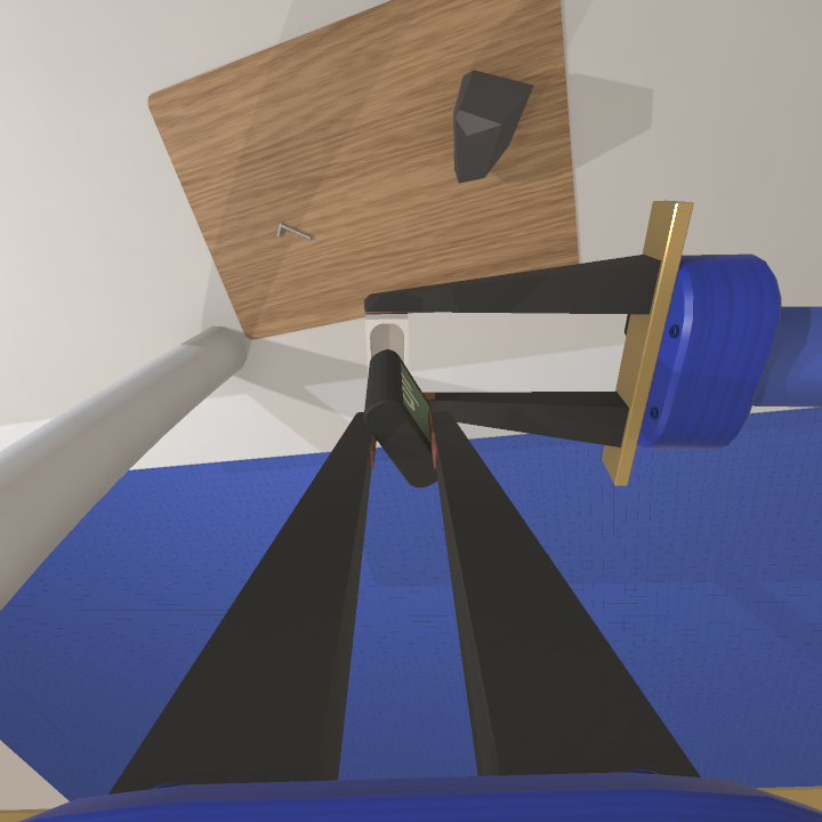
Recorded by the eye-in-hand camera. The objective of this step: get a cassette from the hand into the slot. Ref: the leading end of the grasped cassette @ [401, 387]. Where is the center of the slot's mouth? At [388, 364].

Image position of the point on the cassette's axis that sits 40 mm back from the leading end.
[404, 439]
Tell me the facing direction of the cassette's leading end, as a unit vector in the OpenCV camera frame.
[-0.04, -0.45, 0.89]
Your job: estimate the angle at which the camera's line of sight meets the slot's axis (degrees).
21 degrees
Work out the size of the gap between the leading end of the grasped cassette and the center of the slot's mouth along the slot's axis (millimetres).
20.0 mm
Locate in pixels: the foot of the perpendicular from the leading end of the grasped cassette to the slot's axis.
[387, 382]
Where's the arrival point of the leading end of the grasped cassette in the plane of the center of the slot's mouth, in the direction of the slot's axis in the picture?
[400, 368]
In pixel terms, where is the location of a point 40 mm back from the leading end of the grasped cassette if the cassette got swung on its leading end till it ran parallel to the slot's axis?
[404, 439]
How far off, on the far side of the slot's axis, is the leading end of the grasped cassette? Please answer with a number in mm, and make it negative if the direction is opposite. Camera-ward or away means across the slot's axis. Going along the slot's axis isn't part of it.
2.0
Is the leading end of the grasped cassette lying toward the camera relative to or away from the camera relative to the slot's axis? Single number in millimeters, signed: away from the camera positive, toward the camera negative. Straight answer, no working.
2.0
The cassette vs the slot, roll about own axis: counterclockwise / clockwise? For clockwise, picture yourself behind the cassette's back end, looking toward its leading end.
counterclockwise
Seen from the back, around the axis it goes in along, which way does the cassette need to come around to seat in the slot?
Clockwise
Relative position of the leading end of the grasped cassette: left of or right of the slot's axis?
right
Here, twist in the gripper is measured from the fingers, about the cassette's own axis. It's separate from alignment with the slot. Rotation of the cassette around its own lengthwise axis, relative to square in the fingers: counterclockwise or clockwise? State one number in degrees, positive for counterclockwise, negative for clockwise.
30
